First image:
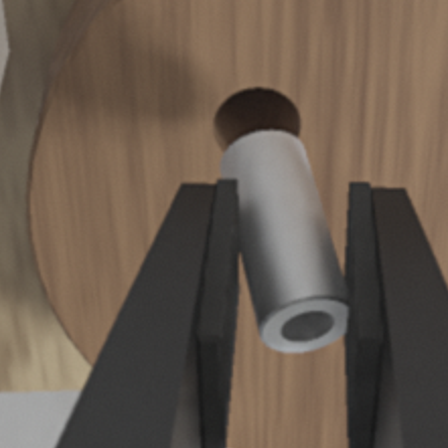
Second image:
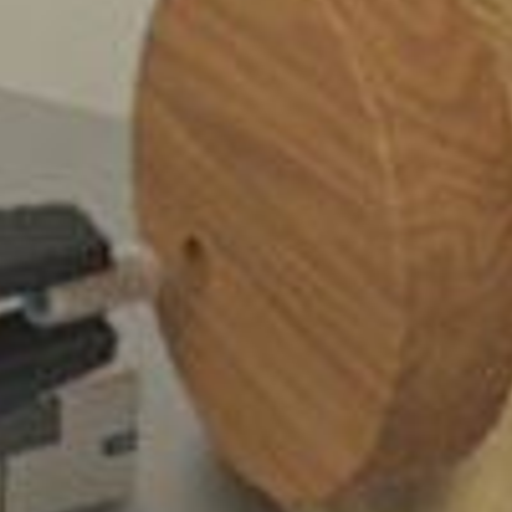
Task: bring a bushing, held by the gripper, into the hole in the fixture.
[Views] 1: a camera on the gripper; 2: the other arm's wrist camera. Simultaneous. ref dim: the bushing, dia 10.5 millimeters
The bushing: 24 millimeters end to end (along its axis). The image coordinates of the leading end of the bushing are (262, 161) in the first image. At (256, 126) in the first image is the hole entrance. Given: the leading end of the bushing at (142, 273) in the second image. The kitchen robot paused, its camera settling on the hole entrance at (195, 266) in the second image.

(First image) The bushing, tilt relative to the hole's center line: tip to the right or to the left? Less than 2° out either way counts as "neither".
left
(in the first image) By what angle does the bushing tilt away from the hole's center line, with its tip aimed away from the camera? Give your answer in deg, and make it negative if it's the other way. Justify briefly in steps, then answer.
If it were straight, the bushing would be seen about 31° from end-on
It's seen about 49° from end-on
Its rear end leans 49 - 31 = 18° further from the camera, so its tip points nearer to the camera
Answer: -18
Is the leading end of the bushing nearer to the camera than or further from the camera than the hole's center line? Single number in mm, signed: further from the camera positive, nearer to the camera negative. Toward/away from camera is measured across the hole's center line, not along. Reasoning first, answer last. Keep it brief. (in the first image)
The first image: tip at (262, 161), hole at (256, 126)
The second image: tip at (142, 273), hole at (195, 266)
Let g be the gap along the axis, d the offset away from the first image's camera, and s the offset to the right in the first image
s ≈ 0.1 mm
In the first image it looks 4.3 mm out along the axis: 0.48 g + 0.88 d = 4.3
In the second image it looks 9.8 mm out along the axis: 0.91 g - 0.38 d - 0.17 s = 9.8
Solving: g = 10.4 mm, d = -0.8 mm
Answer: -0.8
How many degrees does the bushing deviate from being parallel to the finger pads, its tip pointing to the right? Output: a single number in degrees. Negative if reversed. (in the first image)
-13
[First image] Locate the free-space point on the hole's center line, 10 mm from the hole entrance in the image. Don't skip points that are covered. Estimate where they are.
(262, 165)
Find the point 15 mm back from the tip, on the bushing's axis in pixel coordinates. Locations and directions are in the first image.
(289, 258)
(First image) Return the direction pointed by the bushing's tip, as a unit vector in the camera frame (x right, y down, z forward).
[-0.20, -0.79, 0.58]
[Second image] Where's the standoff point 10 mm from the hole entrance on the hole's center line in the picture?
(146, 274)
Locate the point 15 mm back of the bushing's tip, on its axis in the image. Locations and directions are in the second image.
(79, 286)
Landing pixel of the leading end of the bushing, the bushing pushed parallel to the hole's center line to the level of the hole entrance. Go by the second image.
(193, 264)
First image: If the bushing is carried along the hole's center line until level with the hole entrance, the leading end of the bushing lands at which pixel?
(256, 120)
